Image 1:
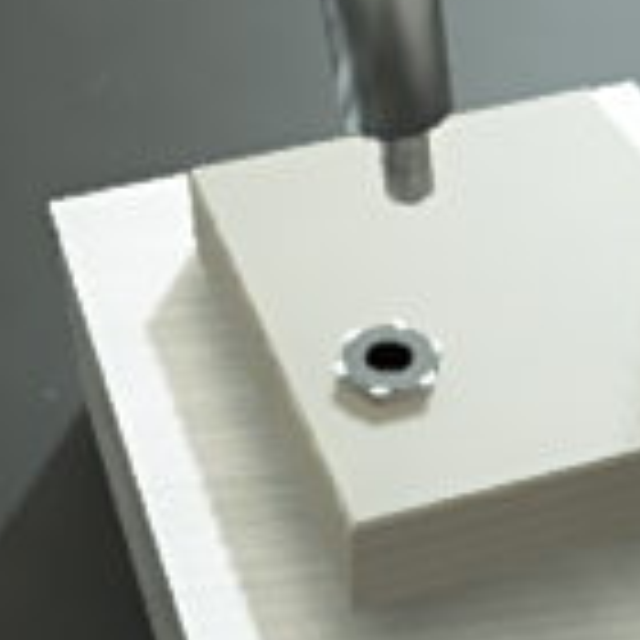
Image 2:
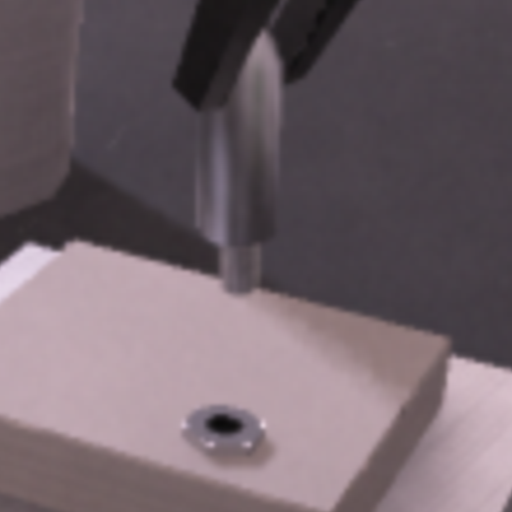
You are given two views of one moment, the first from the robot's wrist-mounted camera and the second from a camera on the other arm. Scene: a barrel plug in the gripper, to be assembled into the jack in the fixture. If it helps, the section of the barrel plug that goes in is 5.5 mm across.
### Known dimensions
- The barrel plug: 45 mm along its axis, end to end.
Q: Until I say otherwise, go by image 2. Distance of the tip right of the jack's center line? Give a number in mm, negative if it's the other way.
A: 0.3
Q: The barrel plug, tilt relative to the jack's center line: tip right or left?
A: Right
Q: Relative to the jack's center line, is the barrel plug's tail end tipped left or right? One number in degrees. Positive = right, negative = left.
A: -5
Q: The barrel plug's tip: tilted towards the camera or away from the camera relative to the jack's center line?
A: Away
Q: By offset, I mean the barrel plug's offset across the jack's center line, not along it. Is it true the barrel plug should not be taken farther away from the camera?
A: Yes
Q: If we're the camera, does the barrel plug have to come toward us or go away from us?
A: toward us
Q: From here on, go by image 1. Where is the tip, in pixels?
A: (411, 195)
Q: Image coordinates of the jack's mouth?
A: (389, 357)
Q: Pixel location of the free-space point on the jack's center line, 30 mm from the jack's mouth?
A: (389, 141)
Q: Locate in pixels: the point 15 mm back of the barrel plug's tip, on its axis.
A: (393, 76)
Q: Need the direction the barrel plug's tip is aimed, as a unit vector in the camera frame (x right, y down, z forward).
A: [0.17, 0.76, 0.63]
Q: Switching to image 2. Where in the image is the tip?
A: (239, 289)
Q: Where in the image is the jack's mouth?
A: (224, 425)
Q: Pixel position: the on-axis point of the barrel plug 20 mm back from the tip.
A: (238, 172)
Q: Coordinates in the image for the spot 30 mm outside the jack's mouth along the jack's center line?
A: (241, 249)
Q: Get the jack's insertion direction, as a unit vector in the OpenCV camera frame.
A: [-0.11, 0.92, 0.38]
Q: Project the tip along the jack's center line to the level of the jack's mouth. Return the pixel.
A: (227, 415)
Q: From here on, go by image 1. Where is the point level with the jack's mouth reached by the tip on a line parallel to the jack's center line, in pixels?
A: (409, 348)
